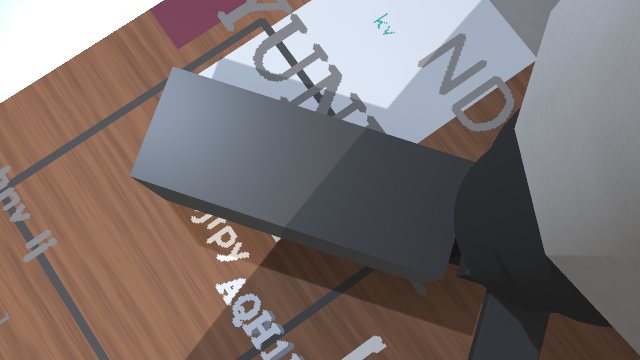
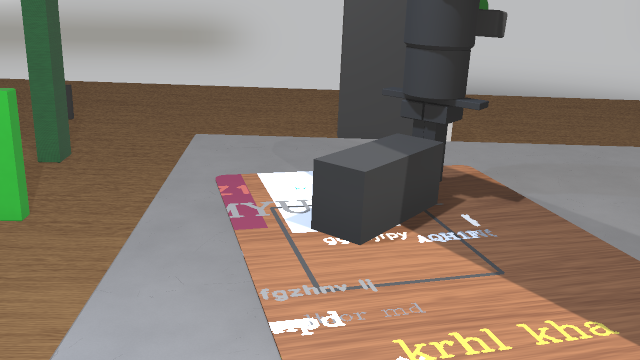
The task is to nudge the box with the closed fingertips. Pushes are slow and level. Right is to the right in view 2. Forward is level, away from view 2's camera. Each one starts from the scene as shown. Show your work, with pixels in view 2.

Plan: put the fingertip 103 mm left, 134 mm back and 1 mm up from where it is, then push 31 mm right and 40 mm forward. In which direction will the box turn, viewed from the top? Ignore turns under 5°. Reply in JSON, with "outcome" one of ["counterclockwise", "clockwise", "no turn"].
Center of mass: (380, 183)
Path: (312, 231) to (352, 213)
The line of the push goes through the center of mass.
That leaves almost no lever to turn it.
Answer: {"outcome": "no turn"}

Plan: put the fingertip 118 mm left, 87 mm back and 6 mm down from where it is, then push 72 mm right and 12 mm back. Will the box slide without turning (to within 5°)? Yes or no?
Center of mass: (380, 183)
Path: (293, 216) to (386, 226)
Looking along the push, its line passes 35 mm right of the center of mass.
Pushing on the right turns it counterclockwise.
Answer: No

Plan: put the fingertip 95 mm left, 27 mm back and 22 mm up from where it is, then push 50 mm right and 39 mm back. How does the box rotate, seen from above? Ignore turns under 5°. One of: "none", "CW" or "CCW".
Center of mass: (380, 183)
Path: (324, 162) to (386, 178)
The line of the push goes through the center of mass.
That leaves almost no lever to turn it.
Answer: none

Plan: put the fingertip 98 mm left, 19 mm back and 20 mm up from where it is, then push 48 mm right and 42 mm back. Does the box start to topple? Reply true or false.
Center of mass: (380, 183)
Path: (320, 162) to (378, 178)
The push is 31 mm up, and the edge of the base is 23 mm past the center of mass.
Tipping takes table friction over about 0.7, and most tables have less.
Answer: false

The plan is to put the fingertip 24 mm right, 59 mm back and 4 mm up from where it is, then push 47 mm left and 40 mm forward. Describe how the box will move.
Center of mass: (380, 183)
Path: (466, 200) to (403, 183)
Looking along the push, its line passes 50 mm right of the center of mass.
Pushing on the right turns it counterclockwise.
Answer: It slides, and turns counterclockwise by about 30° (seen from above).

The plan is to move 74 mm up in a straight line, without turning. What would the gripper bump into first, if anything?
Path of the gripper's tip: (424, 181) to (432, 102)
Height above the table: 11 mm to 85 mm
Nothing is in the way.
Answer: Nothing
